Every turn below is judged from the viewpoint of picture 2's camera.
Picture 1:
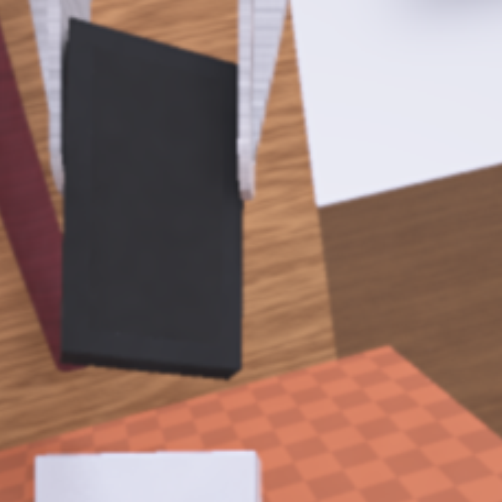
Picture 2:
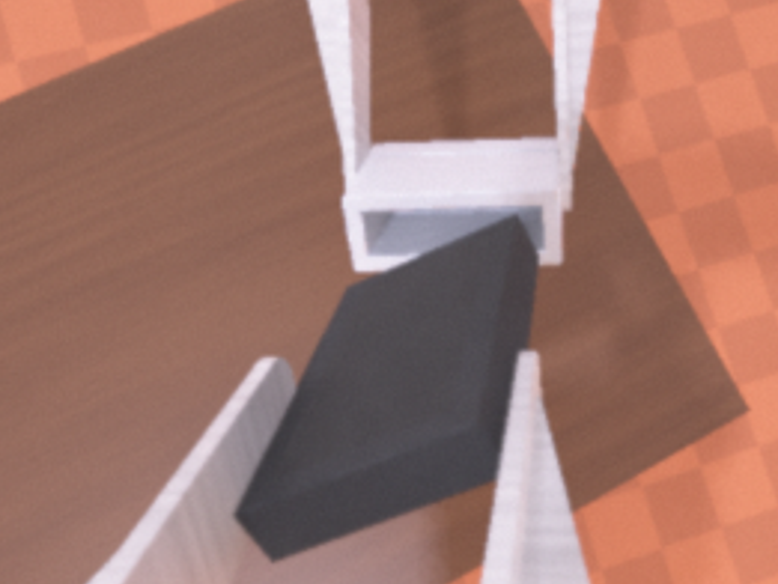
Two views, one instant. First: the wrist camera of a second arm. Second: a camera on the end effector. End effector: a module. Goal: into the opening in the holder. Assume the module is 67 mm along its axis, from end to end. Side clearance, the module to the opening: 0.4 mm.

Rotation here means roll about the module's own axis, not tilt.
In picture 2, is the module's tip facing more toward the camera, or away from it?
Away
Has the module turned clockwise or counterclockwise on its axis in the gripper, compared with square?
Counterclockwise
